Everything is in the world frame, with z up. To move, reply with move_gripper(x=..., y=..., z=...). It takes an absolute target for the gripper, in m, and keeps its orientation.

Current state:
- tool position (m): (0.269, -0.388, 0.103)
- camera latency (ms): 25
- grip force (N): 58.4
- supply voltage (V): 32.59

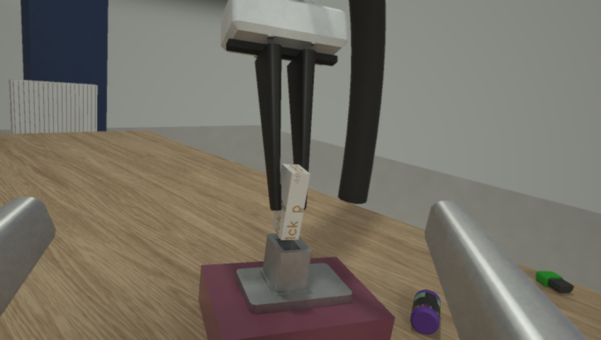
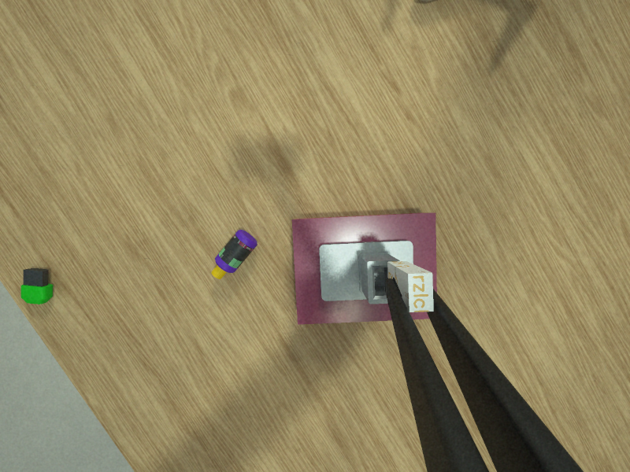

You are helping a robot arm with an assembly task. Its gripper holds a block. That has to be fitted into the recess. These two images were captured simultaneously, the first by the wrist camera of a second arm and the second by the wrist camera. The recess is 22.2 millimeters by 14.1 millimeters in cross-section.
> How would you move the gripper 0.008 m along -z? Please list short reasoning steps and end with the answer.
Now at (0.269, -0.388, 0.103)
Move by (0.000, 0.000, -0.008)
x: 0.269 + 0.000 = 0.269
y: -0.388 + 0.000 = -0.388
z: 0.103 - 0.008 = 0.095
Answer: move_gripper(x=0.269, y=-0.388, z=0.095)
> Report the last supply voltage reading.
32.59 V
